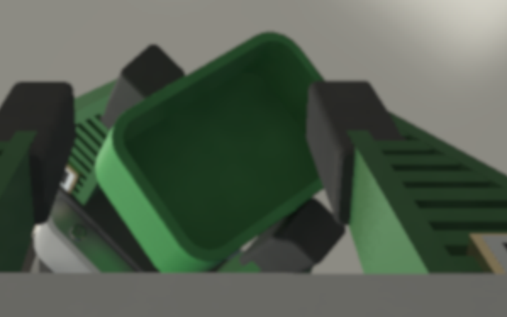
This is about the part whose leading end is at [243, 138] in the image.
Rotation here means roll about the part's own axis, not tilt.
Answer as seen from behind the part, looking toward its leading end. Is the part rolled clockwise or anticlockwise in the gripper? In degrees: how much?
11.3° anticlockwise
